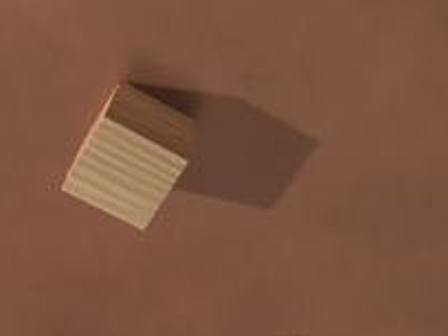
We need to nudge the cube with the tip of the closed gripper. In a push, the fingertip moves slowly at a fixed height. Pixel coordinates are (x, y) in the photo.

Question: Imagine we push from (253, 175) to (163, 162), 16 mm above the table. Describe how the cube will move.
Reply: It slides along with almost no turn.
